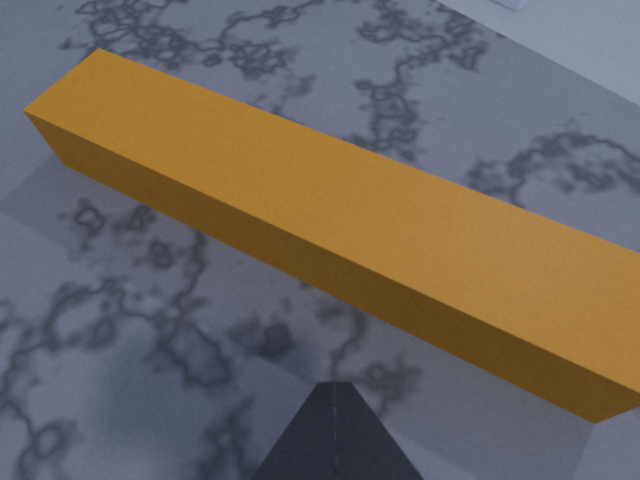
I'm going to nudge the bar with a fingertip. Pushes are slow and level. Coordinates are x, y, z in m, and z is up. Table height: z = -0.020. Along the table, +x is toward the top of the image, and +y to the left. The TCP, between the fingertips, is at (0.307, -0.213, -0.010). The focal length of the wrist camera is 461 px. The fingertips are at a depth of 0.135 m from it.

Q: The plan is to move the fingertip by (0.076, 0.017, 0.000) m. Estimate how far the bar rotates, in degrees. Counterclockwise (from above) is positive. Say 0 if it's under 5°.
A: 0

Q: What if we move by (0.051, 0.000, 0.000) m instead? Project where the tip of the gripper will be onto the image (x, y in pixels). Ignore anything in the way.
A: (332, 255)

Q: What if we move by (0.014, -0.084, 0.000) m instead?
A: (613, 357)

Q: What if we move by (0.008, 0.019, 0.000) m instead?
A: (272, 378)

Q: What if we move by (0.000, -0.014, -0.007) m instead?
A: (379, 411)
